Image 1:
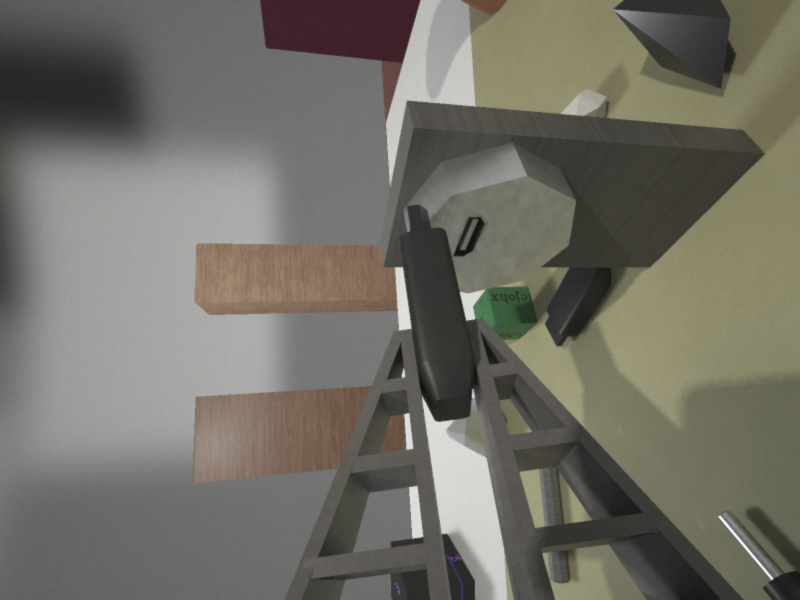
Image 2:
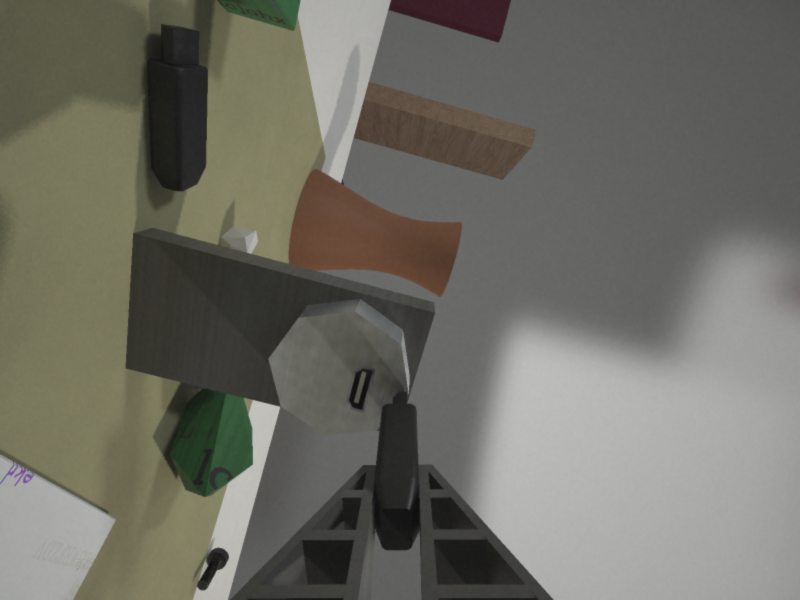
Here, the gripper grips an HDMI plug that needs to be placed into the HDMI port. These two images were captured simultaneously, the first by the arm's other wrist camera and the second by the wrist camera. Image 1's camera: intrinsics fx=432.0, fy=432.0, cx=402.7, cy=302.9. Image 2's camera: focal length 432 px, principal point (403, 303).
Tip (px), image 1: (419, 225)
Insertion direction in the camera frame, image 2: [0.04, -0.32, 0.95]
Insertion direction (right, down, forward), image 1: [-0.14, -0.83, 0.54]
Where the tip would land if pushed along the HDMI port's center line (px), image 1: (418, 224)
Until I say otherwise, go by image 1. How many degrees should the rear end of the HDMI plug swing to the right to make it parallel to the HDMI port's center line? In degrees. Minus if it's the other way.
1
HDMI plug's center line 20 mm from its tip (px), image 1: (431, 294)
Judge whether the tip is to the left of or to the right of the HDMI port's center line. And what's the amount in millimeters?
11.1 mm left
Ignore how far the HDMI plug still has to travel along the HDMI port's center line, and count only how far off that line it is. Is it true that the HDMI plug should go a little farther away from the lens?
Yes
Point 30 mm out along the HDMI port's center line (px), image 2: (343, 451)
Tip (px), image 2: (400, 411)
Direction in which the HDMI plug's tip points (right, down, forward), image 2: [0.01, -0.33, 0.94]
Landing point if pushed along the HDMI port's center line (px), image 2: (400, 410)
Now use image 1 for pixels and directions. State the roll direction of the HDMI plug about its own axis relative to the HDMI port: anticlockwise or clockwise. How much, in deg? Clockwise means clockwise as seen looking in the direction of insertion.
16° anticlockwise
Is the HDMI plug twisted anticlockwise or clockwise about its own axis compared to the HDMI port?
Anticlockwise
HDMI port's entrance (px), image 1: (469, 237)
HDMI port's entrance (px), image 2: (359, 388)
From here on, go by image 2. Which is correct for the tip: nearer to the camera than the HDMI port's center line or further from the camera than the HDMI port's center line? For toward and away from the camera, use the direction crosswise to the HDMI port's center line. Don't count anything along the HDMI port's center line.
Further
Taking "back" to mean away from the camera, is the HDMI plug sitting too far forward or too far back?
too far back
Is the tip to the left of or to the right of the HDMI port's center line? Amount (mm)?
13.6 mm right
